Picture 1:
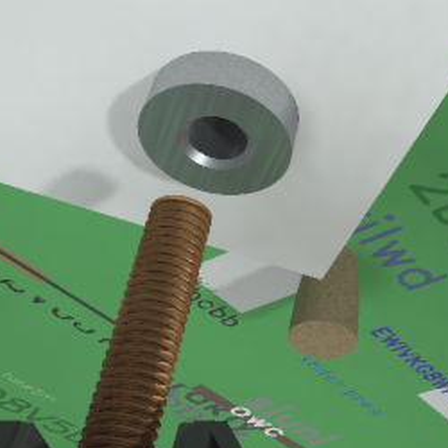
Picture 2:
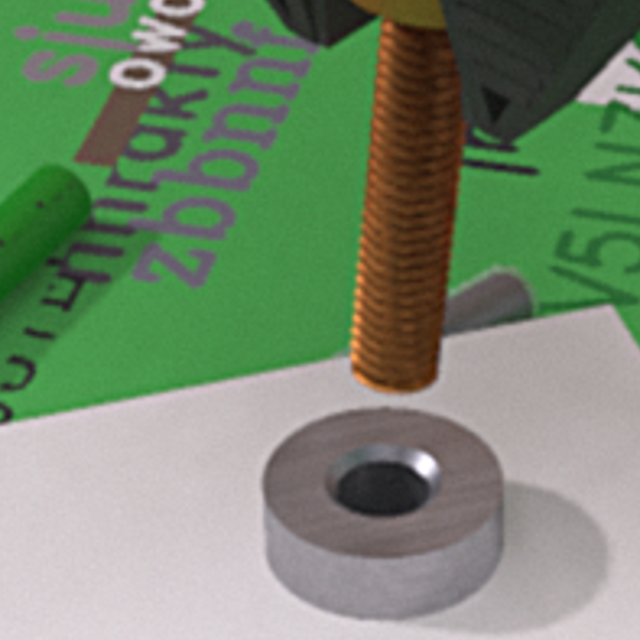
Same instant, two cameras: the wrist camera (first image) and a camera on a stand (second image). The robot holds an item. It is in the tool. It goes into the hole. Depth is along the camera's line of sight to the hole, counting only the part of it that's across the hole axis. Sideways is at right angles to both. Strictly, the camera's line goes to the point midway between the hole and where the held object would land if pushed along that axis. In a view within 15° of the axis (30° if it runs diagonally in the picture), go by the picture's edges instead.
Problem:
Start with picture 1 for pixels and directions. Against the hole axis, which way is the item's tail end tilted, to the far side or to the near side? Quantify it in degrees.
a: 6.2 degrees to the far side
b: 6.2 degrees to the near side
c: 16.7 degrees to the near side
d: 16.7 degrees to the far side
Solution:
a

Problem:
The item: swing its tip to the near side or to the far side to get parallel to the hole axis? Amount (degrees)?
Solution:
far side, 6.2 degrees

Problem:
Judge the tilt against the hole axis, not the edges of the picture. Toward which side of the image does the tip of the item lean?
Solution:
Left

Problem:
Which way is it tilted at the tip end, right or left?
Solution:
left

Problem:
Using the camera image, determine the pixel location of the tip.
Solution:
[182, 211]

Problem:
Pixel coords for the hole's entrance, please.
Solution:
[215, 143]

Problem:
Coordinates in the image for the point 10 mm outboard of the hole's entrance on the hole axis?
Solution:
[203, 183]

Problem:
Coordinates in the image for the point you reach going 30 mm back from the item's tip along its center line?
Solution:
[133, 386]

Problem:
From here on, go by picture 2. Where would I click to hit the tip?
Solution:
[394, 372]

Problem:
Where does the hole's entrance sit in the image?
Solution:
[383, 480]

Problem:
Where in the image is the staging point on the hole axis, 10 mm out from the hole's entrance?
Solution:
[382, 410]

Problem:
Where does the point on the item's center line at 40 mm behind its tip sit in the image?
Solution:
[426, 42]

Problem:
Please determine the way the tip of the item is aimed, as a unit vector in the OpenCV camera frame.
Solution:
[-0.13, 0.80, 0.59]

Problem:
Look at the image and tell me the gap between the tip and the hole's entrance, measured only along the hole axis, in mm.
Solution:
16.3 mm

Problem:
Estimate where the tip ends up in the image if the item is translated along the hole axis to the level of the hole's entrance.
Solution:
[395, 489]

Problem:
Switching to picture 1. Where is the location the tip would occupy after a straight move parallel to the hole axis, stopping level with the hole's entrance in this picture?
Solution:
[204, 143]

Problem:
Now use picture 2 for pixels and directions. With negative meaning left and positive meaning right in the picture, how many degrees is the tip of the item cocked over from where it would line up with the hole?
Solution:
-5.1°

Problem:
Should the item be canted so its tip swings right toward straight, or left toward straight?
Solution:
Right
